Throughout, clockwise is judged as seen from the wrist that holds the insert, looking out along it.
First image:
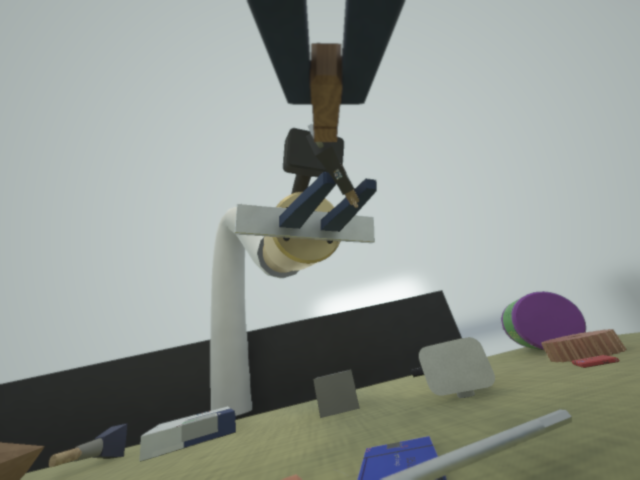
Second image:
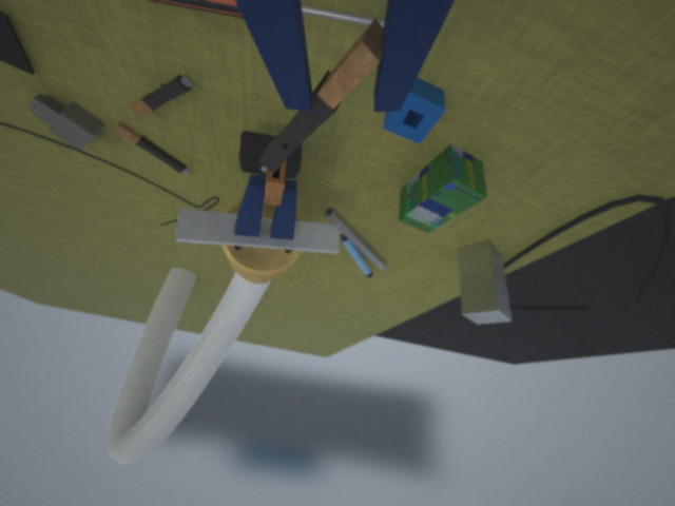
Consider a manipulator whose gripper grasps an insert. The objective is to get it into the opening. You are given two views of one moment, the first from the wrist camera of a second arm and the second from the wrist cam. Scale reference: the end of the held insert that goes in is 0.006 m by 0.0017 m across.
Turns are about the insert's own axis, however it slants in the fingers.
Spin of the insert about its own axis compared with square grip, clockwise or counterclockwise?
clockwise
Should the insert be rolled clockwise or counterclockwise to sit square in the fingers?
counterclockwise
